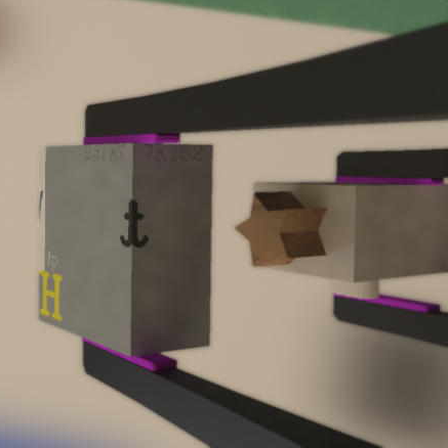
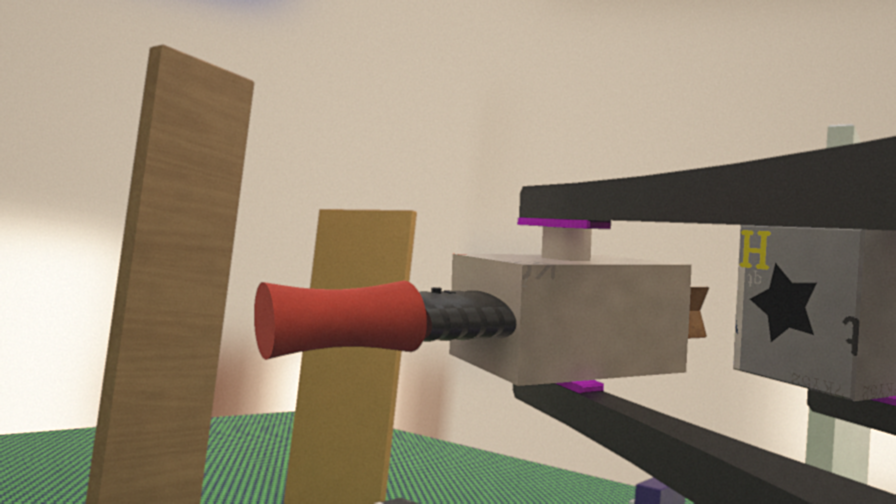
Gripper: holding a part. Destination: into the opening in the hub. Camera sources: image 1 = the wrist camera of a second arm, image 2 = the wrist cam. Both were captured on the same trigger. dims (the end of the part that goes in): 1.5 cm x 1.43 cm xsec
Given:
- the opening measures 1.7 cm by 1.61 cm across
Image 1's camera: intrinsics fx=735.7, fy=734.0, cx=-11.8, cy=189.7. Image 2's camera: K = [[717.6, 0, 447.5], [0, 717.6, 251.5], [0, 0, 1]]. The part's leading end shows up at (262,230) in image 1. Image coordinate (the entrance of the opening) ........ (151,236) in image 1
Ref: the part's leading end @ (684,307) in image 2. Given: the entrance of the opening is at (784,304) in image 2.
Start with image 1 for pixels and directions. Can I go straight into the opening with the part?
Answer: Yes. It's lined up and straight, so slide it straight in.
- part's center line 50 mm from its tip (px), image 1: (422,222)
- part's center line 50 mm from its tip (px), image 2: (442,314)
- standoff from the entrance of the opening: 26.8 mm
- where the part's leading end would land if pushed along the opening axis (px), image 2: (783,303)
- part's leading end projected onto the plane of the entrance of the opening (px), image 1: (150,236)

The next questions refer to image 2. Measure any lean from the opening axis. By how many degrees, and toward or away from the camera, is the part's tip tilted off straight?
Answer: 2 degrees, toward the camera.
